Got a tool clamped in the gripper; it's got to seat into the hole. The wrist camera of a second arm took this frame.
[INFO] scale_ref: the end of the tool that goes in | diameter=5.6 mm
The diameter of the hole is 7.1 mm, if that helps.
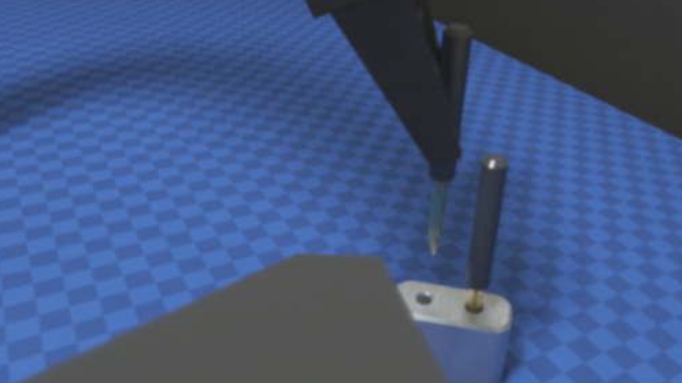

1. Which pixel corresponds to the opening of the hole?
(424, 298)
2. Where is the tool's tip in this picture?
(432, 254)
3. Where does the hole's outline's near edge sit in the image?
(424, 303)
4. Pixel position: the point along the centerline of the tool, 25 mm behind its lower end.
(438, 204)
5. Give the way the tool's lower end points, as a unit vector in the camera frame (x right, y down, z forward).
[-0.07, 0.87, 0.49]
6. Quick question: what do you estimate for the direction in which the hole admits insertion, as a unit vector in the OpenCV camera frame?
[-0.07, 0.89, 0.45]
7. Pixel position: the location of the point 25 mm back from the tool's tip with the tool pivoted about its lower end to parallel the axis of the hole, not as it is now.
(438, 203)
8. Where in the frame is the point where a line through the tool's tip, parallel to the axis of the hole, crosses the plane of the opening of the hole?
(428, 299)
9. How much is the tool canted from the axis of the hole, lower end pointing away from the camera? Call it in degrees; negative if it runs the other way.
2
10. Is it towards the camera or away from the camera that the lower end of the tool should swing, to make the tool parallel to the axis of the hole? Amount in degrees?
2 degrees towards
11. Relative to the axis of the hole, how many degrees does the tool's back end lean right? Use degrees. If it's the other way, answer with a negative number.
0
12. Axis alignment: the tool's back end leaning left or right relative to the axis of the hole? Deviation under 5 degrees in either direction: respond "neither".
neither
